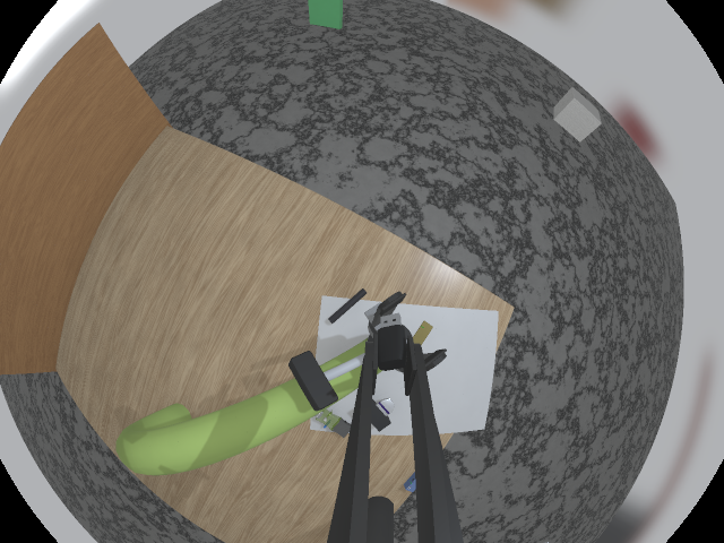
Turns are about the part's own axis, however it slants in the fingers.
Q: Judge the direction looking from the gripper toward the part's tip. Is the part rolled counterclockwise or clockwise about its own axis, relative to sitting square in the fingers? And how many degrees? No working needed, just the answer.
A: Counterclockwise, 22 degrees

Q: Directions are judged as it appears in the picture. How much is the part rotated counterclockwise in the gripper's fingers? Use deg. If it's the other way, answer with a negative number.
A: 22

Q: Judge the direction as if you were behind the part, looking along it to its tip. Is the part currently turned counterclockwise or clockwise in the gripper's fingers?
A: Counterclockwise

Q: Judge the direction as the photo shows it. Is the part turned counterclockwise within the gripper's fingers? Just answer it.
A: Yes
